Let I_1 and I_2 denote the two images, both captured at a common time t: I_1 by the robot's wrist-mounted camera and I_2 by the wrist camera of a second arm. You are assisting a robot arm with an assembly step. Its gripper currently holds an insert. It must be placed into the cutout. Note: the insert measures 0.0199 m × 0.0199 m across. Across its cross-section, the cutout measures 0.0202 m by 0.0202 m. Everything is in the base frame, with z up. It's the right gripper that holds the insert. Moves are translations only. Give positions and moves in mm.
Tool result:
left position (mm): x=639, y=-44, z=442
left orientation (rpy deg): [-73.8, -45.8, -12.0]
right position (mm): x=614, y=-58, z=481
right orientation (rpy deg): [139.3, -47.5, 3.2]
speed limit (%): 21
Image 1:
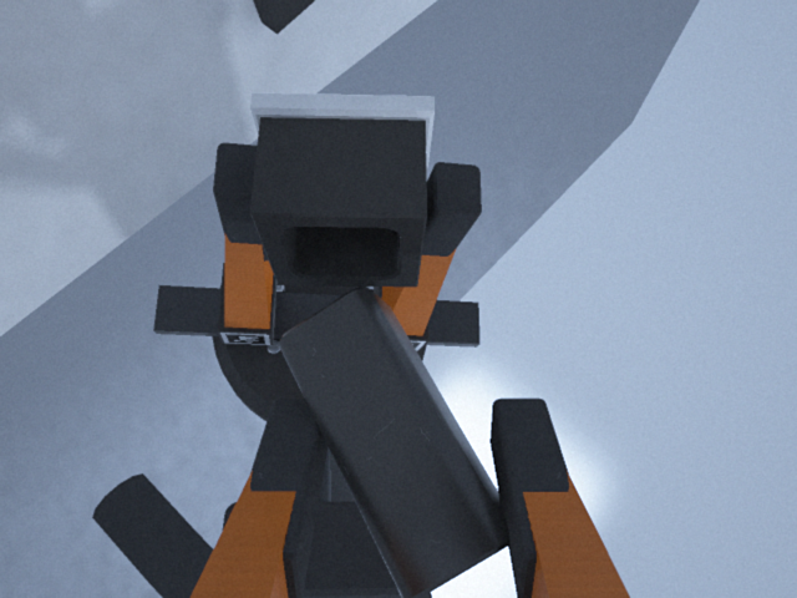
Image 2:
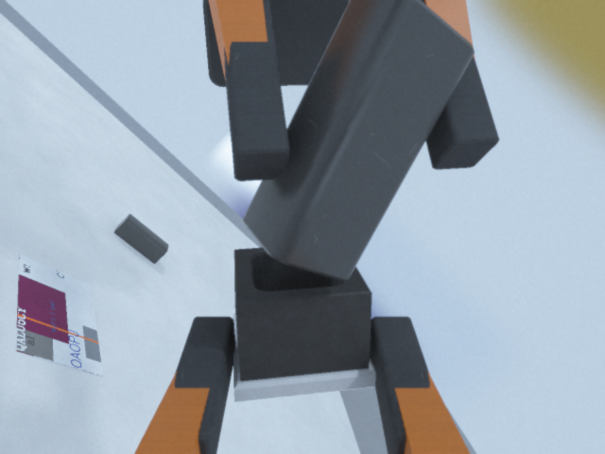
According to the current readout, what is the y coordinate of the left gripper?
-44 mm
